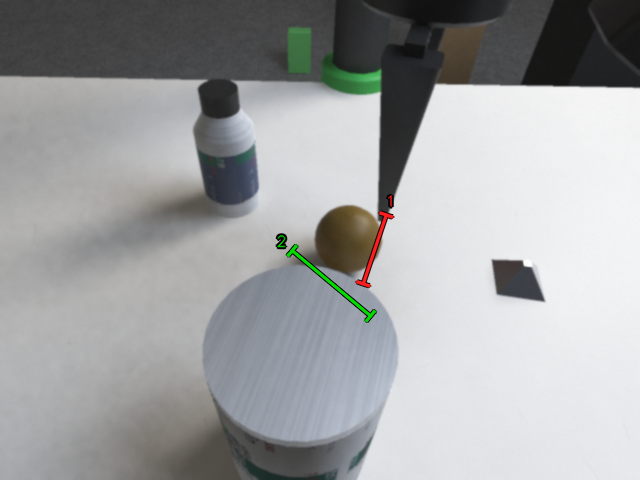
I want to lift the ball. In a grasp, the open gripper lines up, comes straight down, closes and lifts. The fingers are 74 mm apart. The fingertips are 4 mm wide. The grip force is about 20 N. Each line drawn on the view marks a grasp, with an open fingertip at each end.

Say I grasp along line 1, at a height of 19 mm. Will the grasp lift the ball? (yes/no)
no
